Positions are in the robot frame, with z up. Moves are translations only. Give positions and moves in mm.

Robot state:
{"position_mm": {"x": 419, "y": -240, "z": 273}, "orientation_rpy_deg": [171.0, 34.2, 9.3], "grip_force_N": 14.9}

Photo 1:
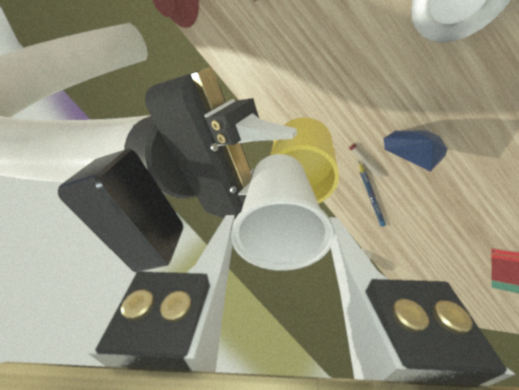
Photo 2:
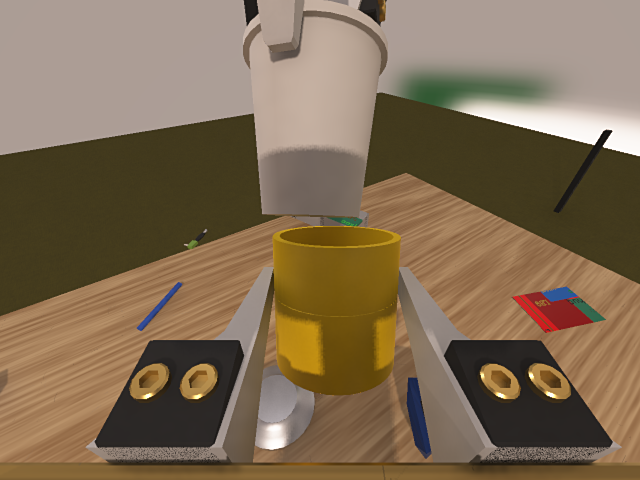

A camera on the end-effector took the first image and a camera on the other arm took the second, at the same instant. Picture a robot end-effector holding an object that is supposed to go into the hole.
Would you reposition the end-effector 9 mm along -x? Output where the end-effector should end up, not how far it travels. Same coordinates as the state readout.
{"x": 410, "y": -240, "z": 273}
